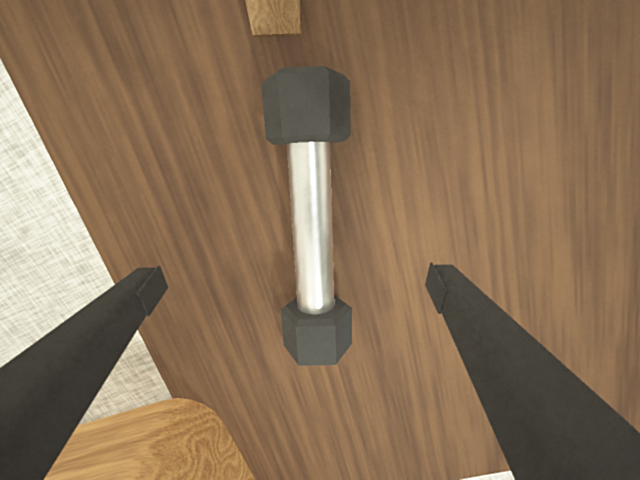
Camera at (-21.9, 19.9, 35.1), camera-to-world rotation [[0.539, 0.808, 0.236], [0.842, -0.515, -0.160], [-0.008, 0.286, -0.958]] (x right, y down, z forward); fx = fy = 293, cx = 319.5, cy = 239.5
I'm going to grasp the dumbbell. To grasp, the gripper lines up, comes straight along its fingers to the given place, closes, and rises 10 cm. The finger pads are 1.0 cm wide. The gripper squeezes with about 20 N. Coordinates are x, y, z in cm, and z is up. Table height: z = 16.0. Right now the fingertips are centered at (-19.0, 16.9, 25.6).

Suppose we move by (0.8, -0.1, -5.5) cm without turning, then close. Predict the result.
The fingers miss it, and close on air.

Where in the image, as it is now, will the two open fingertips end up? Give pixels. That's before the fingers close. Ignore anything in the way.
(224, 247) and (395, 245)
